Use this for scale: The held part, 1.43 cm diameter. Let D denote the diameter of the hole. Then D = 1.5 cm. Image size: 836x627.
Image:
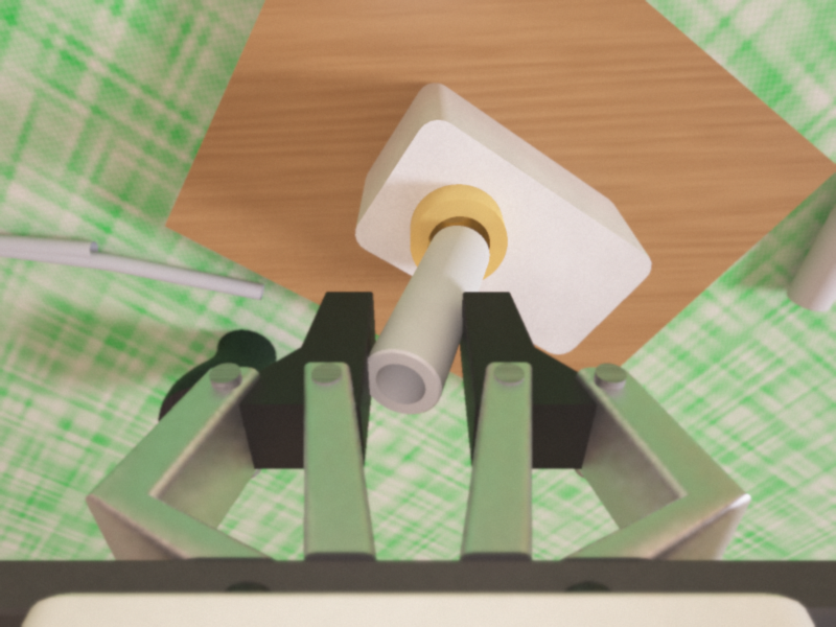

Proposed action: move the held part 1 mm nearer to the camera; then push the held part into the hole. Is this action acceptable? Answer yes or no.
No. Tilt the held part's back end 15 degrees to the right and 3 degrees further from the camera, pivoting on its tip. Then make that move, and push it straight in.
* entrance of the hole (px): x=458, y=245
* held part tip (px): x=459, y=253
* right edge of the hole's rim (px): x=490, y=240
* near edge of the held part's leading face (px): x=456, y=225
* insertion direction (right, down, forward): [0.00, -0.57, 0.82]
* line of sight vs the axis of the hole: 28 degrees
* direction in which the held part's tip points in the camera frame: [0.26, -0.54, 0.80]
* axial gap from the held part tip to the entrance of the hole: 2 mm
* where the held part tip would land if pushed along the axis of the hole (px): x=458, y=249
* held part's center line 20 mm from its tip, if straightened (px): x=464, y=299
